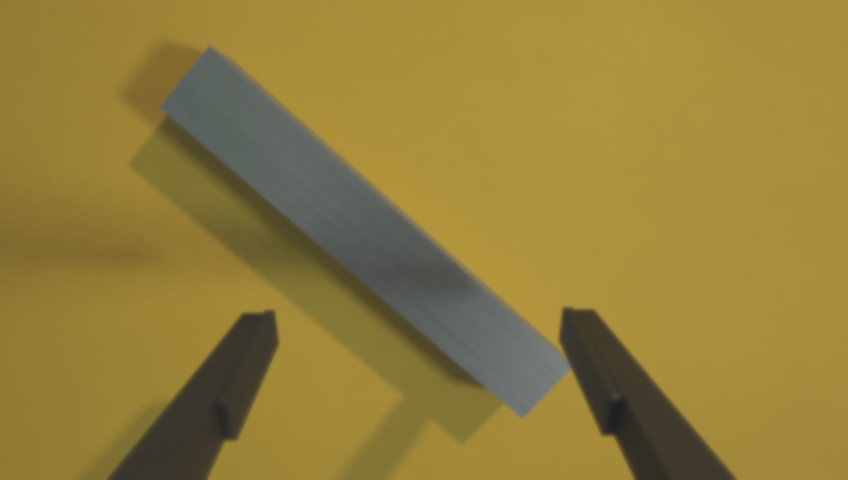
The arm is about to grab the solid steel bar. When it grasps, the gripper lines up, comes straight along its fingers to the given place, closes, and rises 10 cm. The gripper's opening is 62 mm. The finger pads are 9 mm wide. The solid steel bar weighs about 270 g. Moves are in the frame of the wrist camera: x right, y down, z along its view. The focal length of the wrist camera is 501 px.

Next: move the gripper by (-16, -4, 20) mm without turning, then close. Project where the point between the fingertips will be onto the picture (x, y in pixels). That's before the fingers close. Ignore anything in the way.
(356, 297)

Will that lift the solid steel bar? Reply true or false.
false
